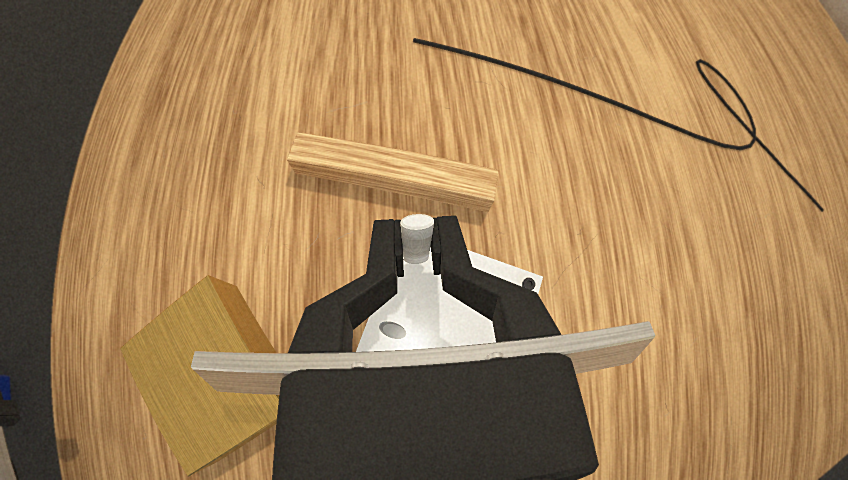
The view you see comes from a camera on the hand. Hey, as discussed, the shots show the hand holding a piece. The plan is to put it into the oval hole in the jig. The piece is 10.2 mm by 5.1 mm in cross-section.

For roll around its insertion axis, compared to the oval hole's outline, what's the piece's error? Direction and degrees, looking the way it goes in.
Counterclockwise 24°
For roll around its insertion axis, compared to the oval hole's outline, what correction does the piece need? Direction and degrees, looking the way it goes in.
Clockwise 24°
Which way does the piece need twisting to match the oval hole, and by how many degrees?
Clockwise, 24°
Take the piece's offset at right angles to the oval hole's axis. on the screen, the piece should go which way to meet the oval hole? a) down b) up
a
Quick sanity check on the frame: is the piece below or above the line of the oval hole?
Above
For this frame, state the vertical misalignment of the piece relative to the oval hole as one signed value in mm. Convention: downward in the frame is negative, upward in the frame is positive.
+28.7 mm
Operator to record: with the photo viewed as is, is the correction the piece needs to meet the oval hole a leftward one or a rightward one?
Leftward
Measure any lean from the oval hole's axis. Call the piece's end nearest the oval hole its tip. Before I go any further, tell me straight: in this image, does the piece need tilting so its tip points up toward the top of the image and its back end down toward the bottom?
Yes
